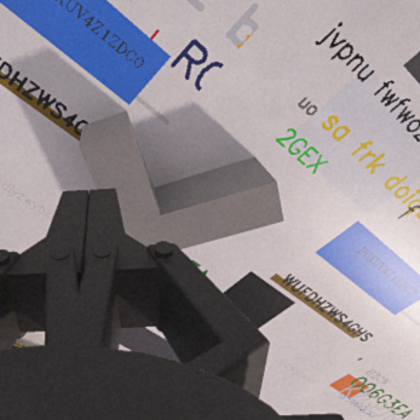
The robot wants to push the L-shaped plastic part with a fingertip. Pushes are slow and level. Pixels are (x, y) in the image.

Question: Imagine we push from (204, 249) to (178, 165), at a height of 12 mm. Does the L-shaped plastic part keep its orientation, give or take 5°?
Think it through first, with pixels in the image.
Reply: In the image, it goes mostly up.
The center of mass is at (166, 195). Projected to the push's height, it's at (165, 191).
The push's line passes right of the center of mass.
Pushing up, right of the center of mass, turns it counterclockwise.
Answer: No.
